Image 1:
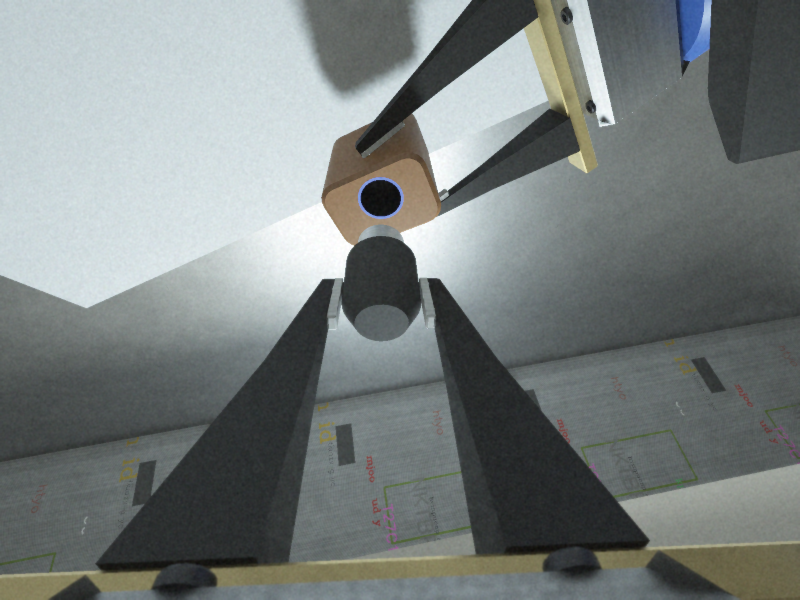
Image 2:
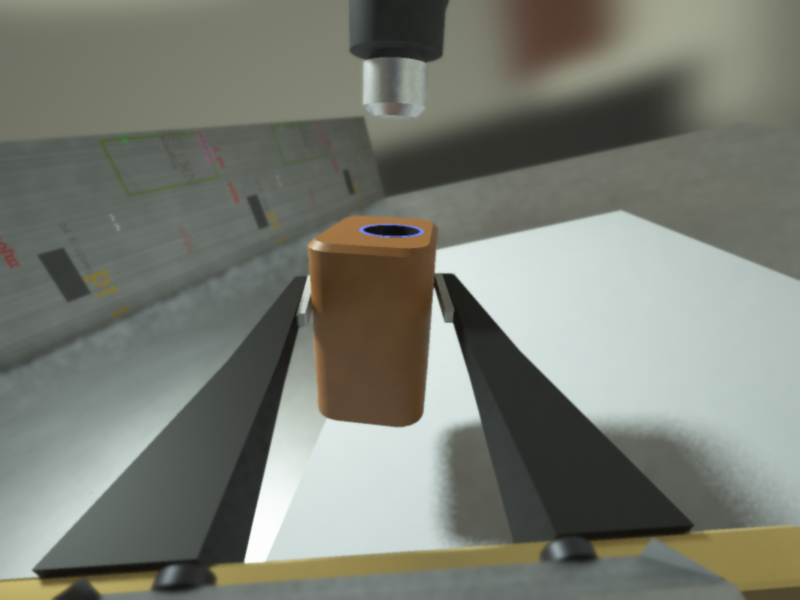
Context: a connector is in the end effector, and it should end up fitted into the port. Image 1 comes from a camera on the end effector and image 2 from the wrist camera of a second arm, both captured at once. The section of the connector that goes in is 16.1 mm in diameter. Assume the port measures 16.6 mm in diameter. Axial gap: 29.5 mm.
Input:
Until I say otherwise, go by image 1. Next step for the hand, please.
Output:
It's lined up and straight, so push it straight in.

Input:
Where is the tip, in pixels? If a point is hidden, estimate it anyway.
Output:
(381, 240)

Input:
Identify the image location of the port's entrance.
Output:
(380, 198)

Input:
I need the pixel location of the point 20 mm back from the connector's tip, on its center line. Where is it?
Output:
(381, 277)

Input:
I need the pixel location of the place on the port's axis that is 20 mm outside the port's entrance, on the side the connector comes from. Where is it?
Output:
(381, 225)

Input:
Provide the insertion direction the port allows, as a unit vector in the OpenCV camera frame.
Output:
[-0.04, -0.69, 0.72]

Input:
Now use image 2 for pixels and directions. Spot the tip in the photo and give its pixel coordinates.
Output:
(394, 117)

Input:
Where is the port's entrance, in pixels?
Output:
(391, 230)

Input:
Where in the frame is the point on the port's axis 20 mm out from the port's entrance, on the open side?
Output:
(393, 156)

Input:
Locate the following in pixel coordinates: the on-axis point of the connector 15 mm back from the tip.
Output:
(396, 48)

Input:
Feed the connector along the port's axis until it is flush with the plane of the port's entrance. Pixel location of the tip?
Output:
(391, 230)

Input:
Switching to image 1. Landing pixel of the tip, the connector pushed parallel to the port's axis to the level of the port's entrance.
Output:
(380, 198)

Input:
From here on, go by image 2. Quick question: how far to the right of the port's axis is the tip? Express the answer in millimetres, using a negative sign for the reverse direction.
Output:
0.0
